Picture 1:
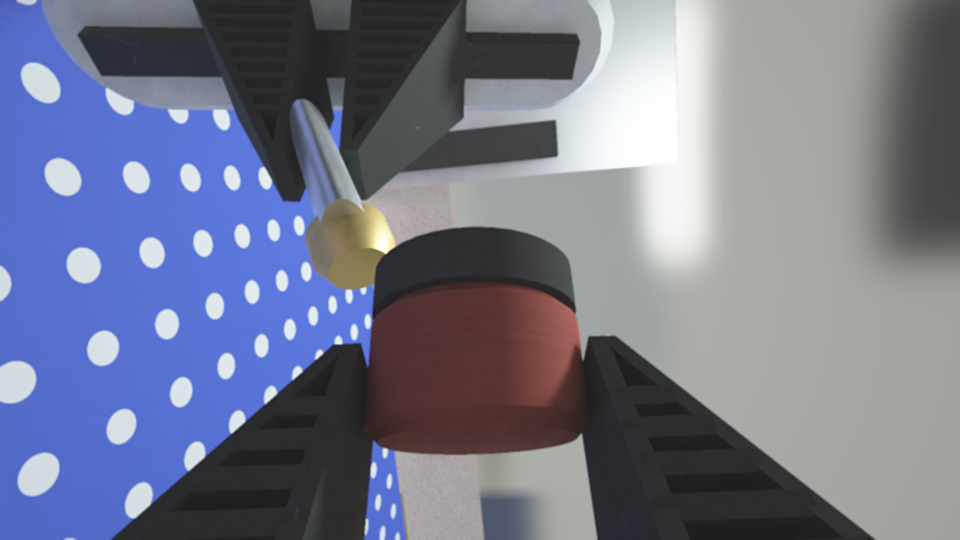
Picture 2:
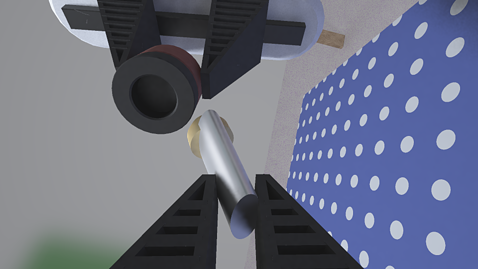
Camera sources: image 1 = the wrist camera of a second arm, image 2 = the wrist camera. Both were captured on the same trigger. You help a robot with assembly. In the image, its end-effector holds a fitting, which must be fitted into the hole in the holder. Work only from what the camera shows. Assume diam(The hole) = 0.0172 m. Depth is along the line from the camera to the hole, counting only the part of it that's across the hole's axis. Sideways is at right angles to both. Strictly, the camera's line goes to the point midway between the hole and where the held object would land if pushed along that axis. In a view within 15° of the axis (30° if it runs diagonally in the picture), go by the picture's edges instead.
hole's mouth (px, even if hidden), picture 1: (473, 276)
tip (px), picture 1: (360, 269)
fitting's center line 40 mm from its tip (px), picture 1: (312, 140)
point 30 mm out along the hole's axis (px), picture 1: (469, 136)
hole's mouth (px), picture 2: (153, 98)
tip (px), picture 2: (205, 126)
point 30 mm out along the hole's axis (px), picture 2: (118, 137)
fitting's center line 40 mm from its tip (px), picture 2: (244, 215)
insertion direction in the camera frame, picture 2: [0.01, -0.49, 0.87]
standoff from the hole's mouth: 6 mm
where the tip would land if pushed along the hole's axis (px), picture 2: (207, 120)
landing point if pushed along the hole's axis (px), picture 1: (357, 299)
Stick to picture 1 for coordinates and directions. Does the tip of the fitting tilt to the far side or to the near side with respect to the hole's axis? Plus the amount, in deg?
near side, 13 degrees
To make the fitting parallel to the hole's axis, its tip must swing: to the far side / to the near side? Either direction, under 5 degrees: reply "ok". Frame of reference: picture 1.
far side
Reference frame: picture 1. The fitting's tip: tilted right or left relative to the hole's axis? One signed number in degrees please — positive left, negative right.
-20
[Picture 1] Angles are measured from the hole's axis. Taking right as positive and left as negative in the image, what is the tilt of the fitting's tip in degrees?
20°
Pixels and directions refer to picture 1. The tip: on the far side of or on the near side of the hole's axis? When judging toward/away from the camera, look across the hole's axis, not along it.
far side
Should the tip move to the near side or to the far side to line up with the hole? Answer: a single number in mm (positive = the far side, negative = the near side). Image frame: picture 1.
-10
